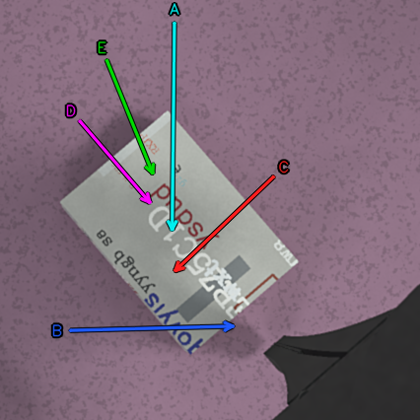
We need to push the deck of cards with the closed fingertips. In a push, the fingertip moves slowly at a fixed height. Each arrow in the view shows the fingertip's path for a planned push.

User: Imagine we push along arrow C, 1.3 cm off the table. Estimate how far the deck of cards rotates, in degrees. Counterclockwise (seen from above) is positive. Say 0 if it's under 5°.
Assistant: -24
